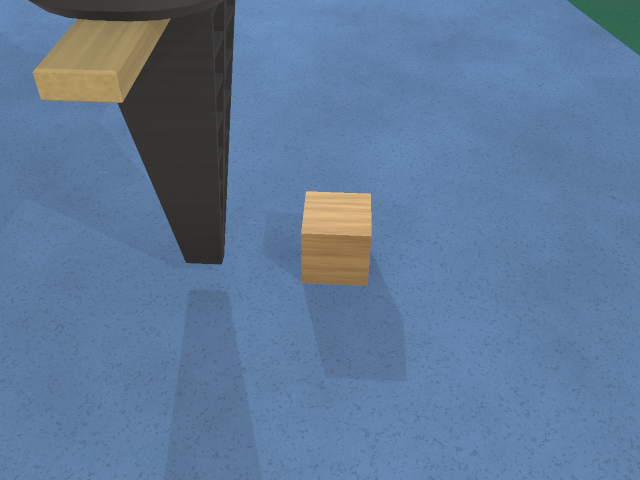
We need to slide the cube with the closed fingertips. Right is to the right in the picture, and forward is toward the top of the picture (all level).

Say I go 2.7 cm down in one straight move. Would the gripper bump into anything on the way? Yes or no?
Yes
